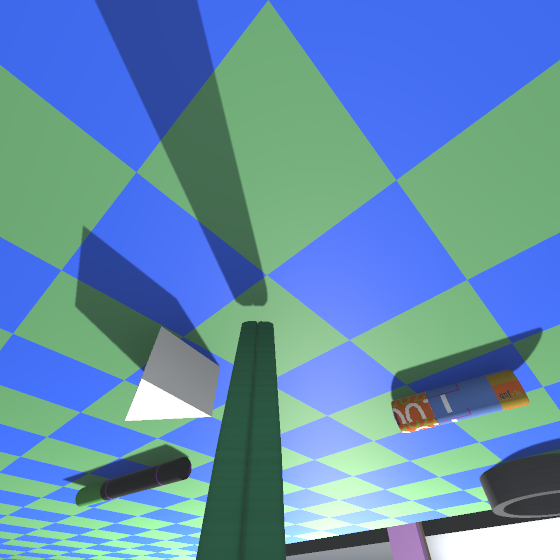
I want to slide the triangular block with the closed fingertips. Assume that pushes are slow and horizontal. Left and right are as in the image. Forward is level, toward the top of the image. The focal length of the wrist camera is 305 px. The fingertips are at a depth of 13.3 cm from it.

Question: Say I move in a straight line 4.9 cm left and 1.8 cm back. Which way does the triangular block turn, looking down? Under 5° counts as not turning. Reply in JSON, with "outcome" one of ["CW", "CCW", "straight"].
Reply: {"outcome": "CCW"}

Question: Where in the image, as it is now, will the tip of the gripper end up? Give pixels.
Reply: [155, 351]
